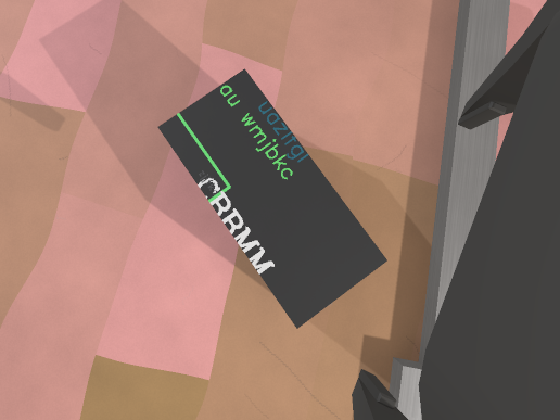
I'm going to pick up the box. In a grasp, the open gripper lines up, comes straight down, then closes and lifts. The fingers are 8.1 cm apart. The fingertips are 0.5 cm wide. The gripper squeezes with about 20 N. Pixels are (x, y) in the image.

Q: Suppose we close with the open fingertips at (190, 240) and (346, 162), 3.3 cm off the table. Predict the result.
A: It's held firmly, and lifts cleanly.
